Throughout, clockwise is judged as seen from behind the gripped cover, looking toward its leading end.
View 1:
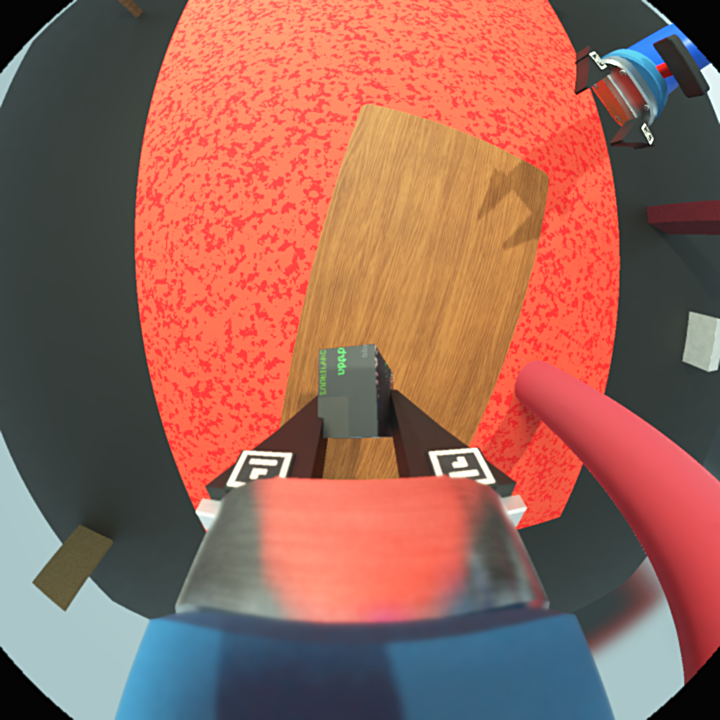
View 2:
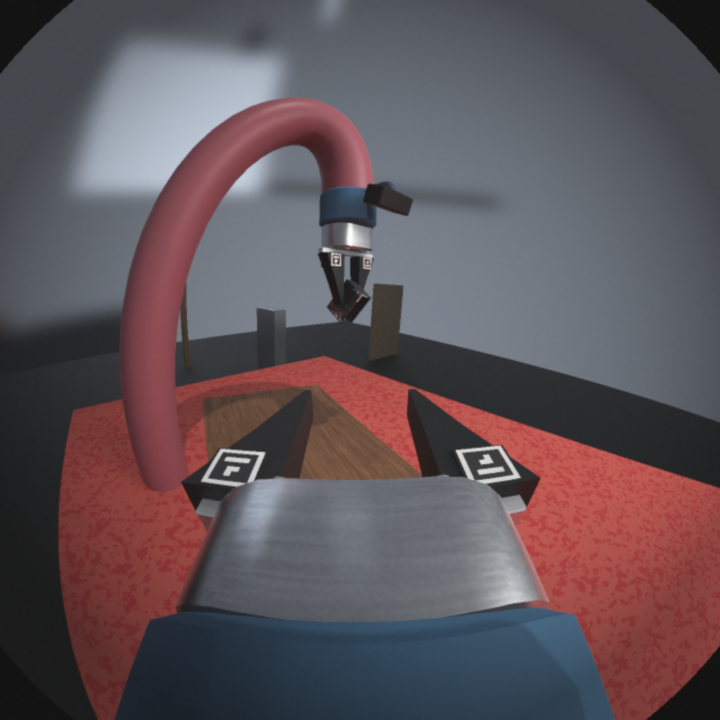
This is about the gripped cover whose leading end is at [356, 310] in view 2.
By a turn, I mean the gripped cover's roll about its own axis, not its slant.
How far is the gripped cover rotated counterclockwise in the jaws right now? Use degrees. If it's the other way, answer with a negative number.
+14
